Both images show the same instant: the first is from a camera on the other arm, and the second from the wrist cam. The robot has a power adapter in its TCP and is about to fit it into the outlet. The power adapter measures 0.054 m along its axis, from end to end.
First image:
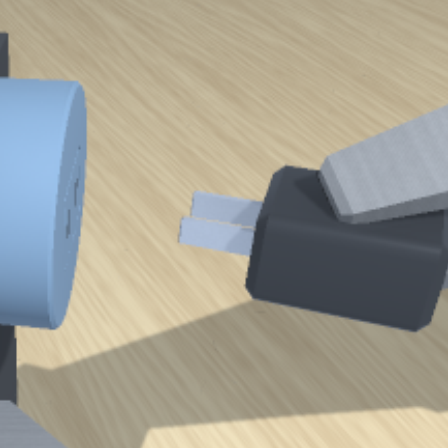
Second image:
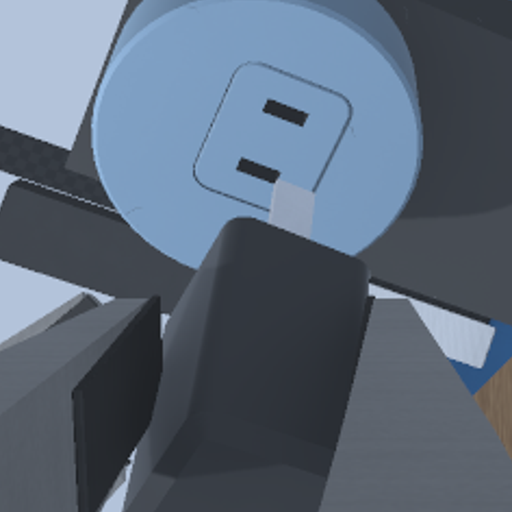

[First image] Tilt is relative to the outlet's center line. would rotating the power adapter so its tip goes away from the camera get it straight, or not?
no
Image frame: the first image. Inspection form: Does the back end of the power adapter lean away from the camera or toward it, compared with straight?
The back end leans 8° toward the camera.
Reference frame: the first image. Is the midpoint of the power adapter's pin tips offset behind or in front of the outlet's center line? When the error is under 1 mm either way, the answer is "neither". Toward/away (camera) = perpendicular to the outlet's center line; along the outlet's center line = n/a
behind
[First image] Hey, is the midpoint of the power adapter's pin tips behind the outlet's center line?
yes
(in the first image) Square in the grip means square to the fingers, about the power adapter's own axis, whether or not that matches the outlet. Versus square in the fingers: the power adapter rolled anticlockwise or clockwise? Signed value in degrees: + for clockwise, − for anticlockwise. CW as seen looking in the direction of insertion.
+29
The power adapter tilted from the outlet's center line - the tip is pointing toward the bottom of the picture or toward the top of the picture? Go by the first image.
up
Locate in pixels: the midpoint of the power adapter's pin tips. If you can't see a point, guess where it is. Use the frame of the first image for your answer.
(186, 216)
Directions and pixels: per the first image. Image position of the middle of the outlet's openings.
(72, 208)
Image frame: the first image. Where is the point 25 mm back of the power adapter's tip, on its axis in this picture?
(298, 236)
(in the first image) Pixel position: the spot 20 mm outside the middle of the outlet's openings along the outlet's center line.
(158, 214)
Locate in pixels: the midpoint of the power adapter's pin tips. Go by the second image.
(277, 214)
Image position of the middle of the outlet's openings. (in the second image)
(271, 142)
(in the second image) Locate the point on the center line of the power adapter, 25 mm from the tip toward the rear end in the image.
(260, 334)
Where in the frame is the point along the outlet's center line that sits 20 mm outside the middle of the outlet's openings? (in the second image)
(266, 202)
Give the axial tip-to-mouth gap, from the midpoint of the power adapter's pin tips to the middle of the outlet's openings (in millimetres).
26.3
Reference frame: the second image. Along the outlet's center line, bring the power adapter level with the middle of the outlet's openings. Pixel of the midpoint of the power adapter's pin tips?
(284, 134)
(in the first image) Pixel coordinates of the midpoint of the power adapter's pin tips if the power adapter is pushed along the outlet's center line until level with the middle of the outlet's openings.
(73, 207)
